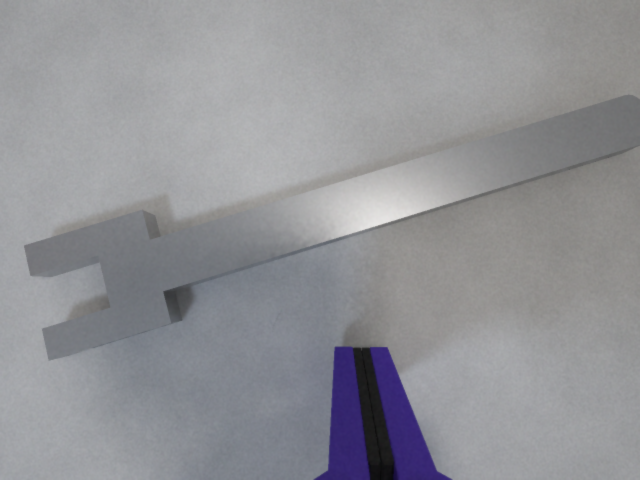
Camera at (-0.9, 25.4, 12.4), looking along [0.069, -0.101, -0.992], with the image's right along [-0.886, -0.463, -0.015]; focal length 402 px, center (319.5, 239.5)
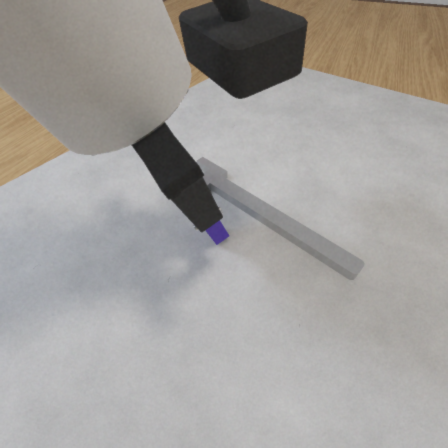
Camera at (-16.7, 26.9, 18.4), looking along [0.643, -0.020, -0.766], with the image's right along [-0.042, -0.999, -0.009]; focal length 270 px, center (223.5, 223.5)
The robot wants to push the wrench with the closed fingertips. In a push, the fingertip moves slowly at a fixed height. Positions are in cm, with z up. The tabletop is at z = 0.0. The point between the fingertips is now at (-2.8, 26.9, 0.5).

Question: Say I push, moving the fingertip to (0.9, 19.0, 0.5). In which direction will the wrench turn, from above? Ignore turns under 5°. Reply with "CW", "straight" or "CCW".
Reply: CCW

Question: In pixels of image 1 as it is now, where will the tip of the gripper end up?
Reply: (371, 80)

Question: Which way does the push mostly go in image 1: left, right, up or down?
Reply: up

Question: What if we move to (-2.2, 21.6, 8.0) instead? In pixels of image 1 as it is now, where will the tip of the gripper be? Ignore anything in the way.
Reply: (576, 51)

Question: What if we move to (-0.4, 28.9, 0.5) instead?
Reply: (254, 390)

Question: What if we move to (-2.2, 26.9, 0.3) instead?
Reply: (342, 357)
